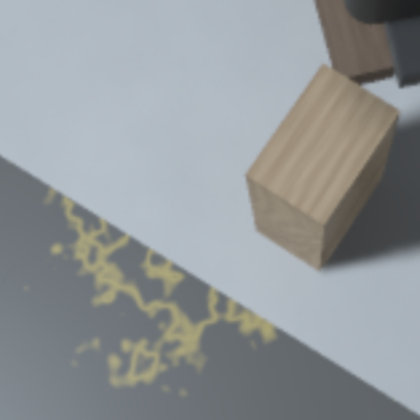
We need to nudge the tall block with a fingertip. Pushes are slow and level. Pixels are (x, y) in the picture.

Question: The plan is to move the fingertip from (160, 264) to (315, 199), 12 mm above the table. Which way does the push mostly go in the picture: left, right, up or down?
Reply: right

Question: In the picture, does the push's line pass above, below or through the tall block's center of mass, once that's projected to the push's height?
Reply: Through it

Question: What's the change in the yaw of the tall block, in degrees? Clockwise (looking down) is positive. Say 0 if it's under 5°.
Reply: 0
